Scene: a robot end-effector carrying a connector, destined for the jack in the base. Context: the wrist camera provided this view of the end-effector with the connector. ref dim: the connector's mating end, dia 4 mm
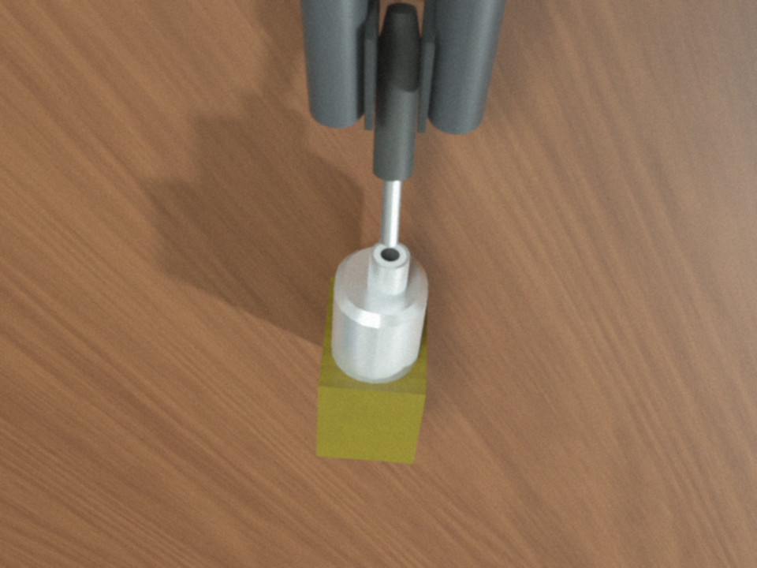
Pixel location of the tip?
(388, 243)
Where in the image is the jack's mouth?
(390, 254)
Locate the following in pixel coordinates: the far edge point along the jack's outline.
(390, 247)
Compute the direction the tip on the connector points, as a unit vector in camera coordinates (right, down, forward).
[-0.04, 0.78, 0.63]
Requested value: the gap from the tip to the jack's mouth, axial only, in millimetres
3.2 mm
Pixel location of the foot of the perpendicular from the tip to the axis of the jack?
(391, 244)
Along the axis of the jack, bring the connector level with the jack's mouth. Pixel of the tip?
(387, 253)
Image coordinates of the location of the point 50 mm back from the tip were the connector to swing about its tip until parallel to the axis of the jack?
(410, 40)
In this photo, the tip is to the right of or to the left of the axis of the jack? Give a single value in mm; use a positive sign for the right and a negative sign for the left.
-0.6
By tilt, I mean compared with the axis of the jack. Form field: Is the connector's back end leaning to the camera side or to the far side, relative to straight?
The back end leans 9.5° to the far side.
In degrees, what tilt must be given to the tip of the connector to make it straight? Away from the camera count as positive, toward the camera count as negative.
+9.5°
